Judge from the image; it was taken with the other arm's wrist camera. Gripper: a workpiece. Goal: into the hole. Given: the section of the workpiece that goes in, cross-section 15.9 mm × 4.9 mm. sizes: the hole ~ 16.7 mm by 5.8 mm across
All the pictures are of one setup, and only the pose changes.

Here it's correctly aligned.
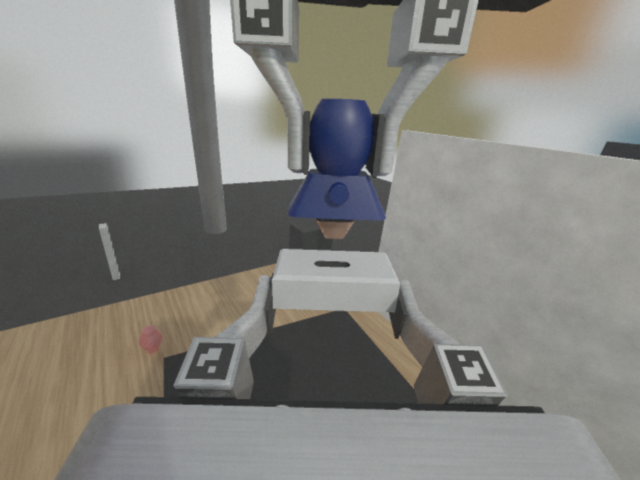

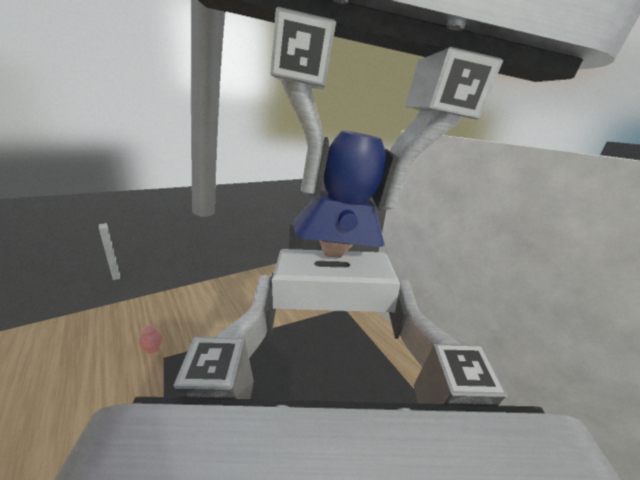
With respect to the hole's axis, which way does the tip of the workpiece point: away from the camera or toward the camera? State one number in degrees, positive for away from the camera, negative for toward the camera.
1

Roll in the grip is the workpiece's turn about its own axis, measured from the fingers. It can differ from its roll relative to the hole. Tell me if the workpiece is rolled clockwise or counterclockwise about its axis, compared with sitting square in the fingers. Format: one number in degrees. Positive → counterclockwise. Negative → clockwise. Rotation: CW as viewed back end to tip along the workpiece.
7

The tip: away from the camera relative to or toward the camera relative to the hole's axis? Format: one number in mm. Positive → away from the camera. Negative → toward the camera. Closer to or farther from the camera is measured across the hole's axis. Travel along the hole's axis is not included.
3.3

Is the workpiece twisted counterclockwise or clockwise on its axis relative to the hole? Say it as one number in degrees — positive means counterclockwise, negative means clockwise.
7
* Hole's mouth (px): (332,264)
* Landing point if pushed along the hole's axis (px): (332,260)

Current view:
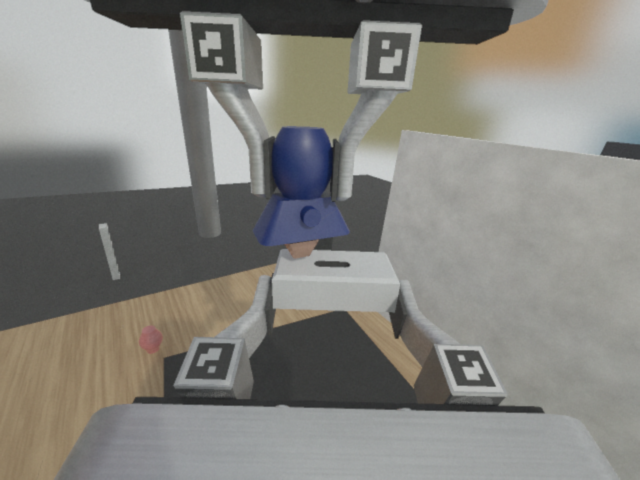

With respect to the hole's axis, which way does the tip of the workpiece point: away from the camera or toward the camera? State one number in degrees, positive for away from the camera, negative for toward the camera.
0

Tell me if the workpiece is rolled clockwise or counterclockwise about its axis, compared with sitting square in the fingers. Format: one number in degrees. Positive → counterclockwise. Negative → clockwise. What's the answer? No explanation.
24

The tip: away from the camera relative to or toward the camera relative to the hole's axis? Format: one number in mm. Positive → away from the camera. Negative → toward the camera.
-0.3

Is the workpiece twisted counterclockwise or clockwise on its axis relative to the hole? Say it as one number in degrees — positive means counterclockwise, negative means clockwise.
24
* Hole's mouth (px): (332,264)
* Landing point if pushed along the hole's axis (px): (301,263)

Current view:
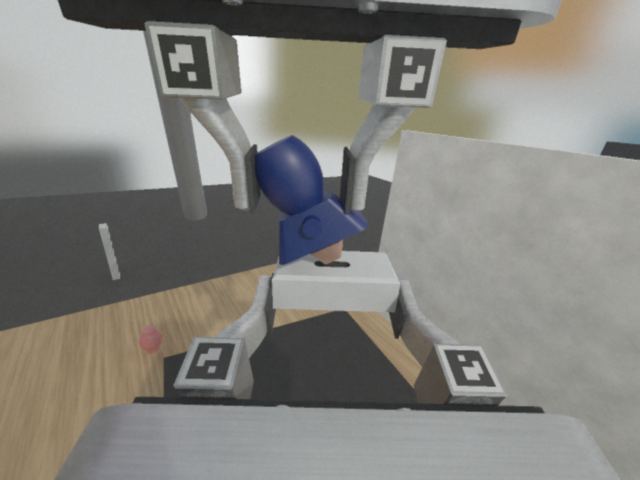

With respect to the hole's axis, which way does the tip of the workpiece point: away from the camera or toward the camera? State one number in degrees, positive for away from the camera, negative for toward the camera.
5

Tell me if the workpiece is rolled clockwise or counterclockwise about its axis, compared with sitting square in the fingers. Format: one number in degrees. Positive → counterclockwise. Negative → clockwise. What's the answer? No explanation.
0

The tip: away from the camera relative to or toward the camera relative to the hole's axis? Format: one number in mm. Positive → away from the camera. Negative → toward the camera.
-2.5

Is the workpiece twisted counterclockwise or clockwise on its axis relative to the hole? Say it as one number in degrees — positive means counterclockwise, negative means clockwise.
3
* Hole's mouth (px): (332,264)
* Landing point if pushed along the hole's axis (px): (332,266)

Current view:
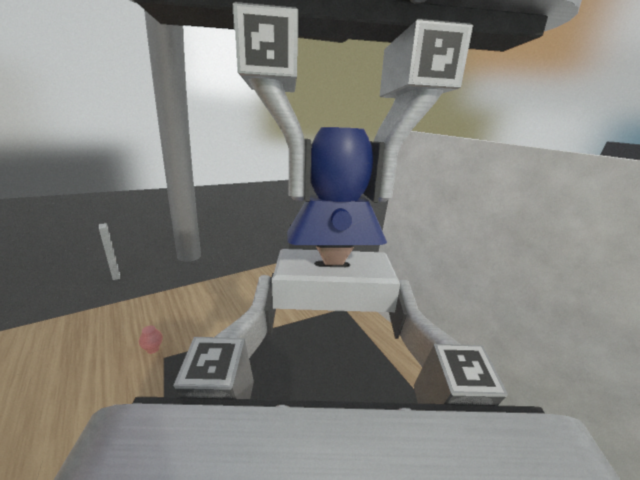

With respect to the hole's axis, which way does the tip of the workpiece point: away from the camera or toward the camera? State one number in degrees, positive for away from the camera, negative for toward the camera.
-5

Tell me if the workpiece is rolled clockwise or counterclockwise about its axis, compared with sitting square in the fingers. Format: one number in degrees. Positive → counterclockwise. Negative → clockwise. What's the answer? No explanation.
0

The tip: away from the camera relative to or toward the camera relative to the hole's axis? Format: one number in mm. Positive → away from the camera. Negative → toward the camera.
-6.8

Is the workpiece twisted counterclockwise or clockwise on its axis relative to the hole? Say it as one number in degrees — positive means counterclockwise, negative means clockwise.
6
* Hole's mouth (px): (332,264)
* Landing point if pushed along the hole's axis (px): (333,271)

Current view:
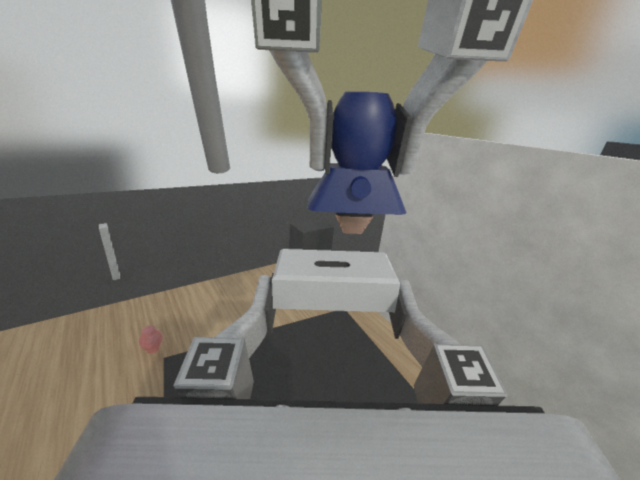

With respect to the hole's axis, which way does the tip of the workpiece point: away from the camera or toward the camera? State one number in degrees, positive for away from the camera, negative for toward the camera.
0

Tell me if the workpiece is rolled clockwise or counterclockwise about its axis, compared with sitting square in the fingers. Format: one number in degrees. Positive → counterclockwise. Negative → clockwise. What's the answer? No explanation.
0

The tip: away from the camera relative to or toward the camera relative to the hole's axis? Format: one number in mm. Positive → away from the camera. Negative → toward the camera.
1.4

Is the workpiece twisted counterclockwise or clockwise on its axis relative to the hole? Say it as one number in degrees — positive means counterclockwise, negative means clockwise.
0
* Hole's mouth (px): (332,264)
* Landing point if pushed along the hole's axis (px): (349,264)

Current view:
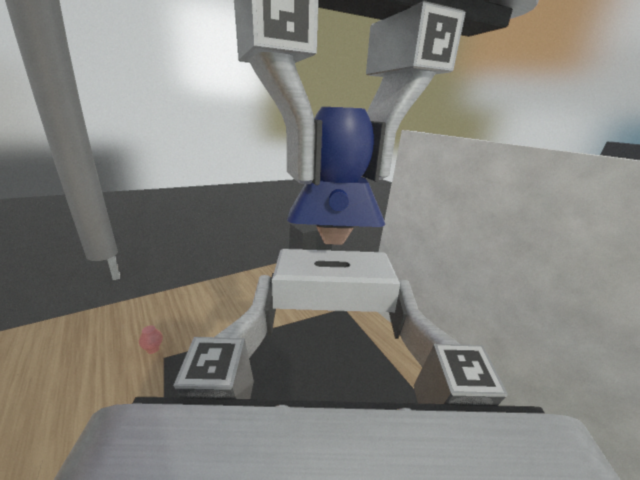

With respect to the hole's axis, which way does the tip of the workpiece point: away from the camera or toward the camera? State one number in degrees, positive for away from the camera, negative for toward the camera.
0

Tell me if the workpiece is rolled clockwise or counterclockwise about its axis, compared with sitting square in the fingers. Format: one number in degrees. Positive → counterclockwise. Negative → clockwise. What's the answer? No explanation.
-23

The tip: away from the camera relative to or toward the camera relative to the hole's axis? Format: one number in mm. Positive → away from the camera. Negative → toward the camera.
-0.3

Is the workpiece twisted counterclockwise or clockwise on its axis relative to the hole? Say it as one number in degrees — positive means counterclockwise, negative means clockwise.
0
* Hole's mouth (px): (332,264)
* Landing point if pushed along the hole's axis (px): (332,264)

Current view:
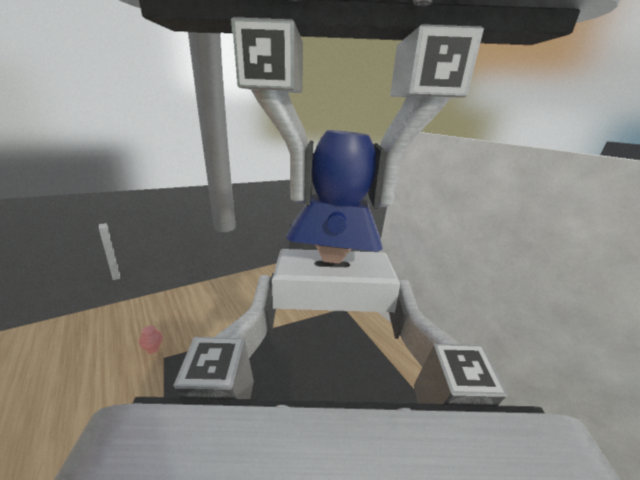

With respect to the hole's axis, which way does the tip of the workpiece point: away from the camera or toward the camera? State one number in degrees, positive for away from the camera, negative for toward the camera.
1

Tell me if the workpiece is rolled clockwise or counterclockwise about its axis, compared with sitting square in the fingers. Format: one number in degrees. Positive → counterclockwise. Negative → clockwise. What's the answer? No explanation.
-3

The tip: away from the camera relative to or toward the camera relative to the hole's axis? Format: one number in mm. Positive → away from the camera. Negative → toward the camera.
-2.1

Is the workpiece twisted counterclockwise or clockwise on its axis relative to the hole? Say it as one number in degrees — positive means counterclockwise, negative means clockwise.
-5
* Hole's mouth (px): (332,264)
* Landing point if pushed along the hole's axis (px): (331,266)
